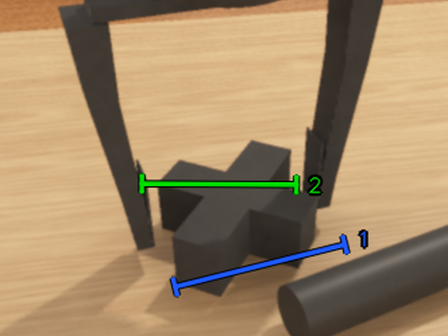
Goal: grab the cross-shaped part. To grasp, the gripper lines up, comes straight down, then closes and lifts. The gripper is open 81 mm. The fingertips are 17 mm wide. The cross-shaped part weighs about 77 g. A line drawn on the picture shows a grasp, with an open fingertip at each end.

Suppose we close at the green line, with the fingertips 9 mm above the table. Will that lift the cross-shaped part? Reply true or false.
true
